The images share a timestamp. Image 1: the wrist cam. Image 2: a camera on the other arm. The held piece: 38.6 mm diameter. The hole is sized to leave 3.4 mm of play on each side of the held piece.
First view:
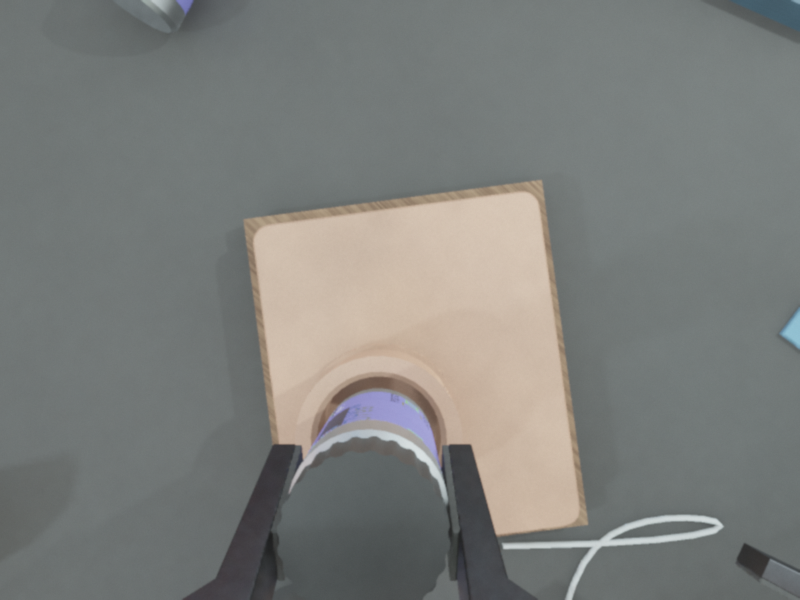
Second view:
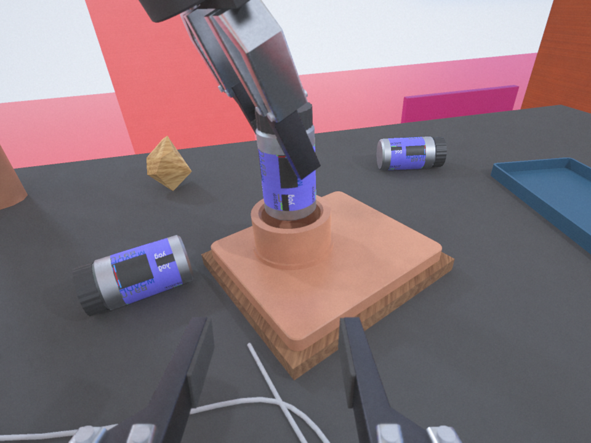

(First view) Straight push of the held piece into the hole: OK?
Yes. It's lined up and straight, so push it straight in.
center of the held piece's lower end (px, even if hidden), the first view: [378, 441]
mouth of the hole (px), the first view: [378, 439]
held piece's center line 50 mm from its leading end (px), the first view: [370, 493]
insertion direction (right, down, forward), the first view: [0.00, 0.01, 1.00]
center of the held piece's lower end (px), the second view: [290, 208]
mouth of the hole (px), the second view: [290, 210]
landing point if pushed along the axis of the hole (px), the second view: [290, 210]
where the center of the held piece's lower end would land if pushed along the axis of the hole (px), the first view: [378, 439]
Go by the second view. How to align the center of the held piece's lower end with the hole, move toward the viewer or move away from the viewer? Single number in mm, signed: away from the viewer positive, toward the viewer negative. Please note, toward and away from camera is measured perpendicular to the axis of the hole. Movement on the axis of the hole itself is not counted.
0
